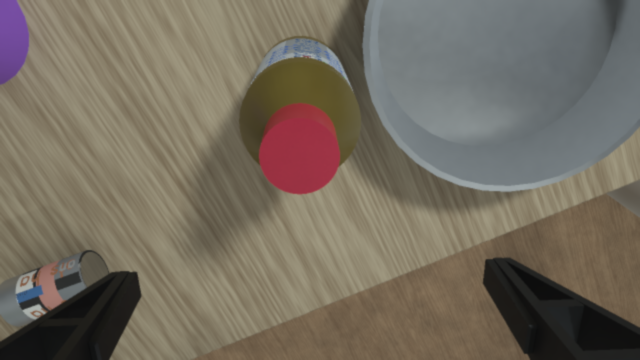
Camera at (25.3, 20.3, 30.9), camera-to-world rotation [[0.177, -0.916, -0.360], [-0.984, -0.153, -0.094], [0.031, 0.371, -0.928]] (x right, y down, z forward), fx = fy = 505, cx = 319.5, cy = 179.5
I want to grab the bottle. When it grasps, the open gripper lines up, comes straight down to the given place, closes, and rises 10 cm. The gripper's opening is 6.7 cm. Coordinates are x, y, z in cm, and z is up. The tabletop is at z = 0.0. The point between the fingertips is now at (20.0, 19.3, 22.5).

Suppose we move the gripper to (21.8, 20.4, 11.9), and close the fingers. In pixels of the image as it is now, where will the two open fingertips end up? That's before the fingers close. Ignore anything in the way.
(196, 77) and (375, 72)

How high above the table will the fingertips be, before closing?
11.9 cm

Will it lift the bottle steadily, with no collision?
No

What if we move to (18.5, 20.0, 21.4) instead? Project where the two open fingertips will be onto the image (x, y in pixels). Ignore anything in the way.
(119, 306) and (418, 295)

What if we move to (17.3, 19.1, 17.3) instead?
(192, 262) and (409, 255)

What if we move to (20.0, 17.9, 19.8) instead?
(229, 229) and (500, 219)

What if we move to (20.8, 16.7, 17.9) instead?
(284, 178) and (525, 170)

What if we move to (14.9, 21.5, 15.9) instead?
(123, 291) and (316, 284)

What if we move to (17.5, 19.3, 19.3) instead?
(171, 292) and (418, 283)
